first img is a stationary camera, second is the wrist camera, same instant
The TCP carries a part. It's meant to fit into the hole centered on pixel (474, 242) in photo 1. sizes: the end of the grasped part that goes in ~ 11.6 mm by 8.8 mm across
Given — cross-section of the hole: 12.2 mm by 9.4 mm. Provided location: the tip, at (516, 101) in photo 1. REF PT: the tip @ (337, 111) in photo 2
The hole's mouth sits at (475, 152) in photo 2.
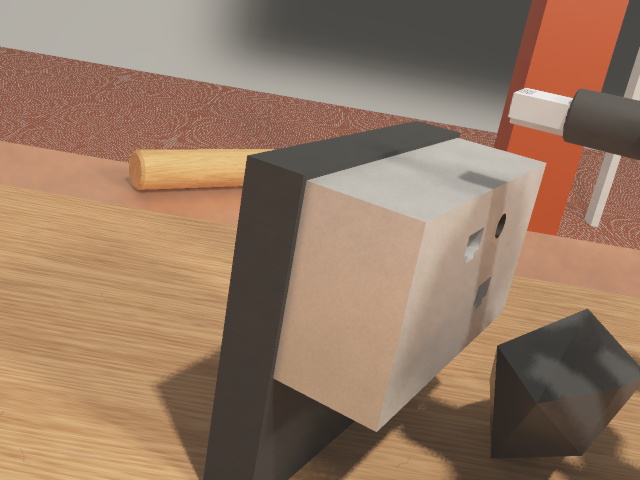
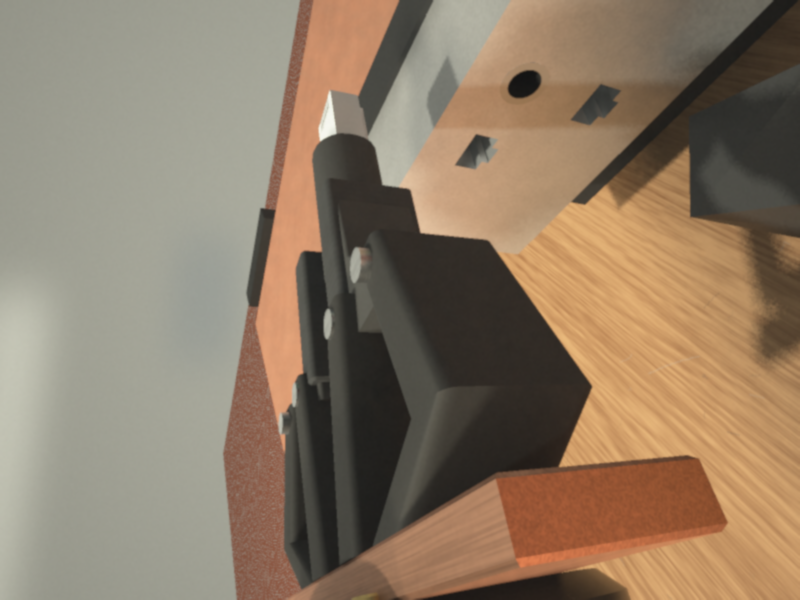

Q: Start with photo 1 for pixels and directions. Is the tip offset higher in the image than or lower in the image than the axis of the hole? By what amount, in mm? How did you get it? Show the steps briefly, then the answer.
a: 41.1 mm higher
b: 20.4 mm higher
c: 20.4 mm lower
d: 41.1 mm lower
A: Tip at (516, 101), hole at (474, 242)
Gap along the axis ≈ 0.4 mm
Pushed straight in, it lands at (515, 101)
Its miss has a component of 147.0 px up in the image
Scale that way ≈ 3.58 px/mm
Offset = 147.0 / 3.58 = 41.1 mm
Answer: a

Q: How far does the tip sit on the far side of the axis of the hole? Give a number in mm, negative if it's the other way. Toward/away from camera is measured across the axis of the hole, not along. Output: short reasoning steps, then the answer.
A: Photo 1: tip at (516, 101), hole at (474, 242)
Photo 2: tip at (337, 111), hole at (475, 152)
Let g be the gap along the axis, d the offset away from photo 1's camera, and s the offset downward in photo 1
s ≈ -41.0 mm
In photo 1 it looks -2.4 mm out along the axis: 0.96 g + 0.26 d + 0.03 s = -2.4
In photo 2 it looks -28.4 mm across the axis (right is positive): 0.83 d + 0.56 s = -28.4
Solving: g = 0.6 mm, d = -6.6 mm
Answer: -6.6

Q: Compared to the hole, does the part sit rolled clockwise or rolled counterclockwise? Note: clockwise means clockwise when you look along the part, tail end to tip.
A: Counterclockwise

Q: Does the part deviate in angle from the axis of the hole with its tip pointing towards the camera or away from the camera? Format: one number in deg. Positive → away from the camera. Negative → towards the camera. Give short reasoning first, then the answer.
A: If it were straight, the part would be seen about 74° from end-on
It's seen about 76° from end-on
Its tail end leans 76 - 74 = 2° away from the camera, so its tip points towards the camera
Answer: -2
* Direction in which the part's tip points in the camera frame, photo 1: [-0.85, -0.31, 0.43]
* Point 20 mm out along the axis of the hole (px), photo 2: (493, 208)
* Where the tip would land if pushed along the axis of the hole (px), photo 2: (337, 110)
